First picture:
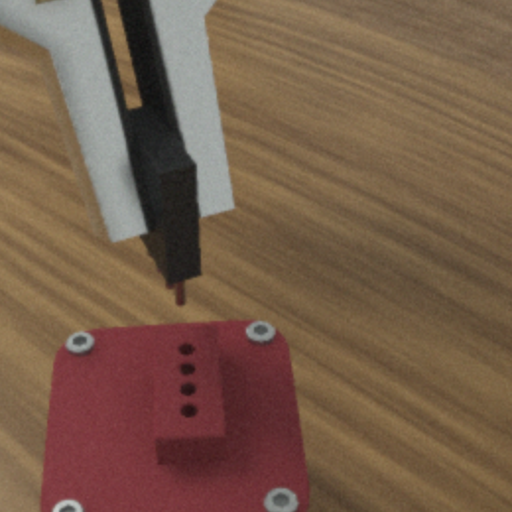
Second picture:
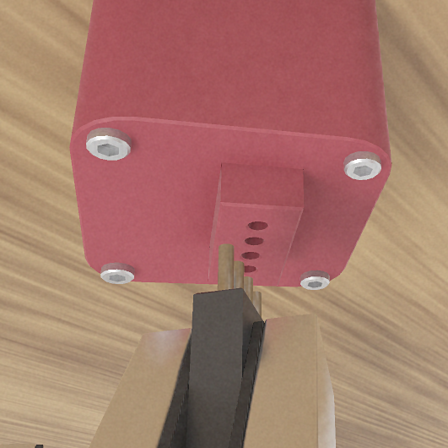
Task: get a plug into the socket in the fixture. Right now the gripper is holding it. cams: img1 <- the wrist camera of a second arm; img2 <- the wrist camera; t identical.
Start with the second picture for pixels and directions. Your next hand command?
Roll the plug 20 deg clockwise, as seen from its tail end. Shift the plug 2 mm right and 15 mm farther from the camera. Then slide it straight in.
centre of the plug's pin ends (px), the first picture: [165, 277]
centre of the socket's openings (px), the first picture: [187, 378]
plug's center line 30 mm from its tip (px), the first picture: [154, 139]
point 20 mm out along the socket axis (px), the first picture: [181, 297]
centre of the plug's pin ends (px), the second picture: [241, 272]
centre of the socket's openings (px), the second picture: [252, 249]
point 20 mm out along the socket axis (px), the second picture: [251, 367]
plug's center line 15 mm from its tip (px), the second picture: [240, 376]
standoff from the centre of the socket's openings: 12 mm
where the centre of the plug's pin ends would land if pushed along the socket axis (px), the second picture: [242, 201]
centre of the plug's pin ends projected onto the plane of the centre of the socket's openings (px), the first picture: [170, 322]
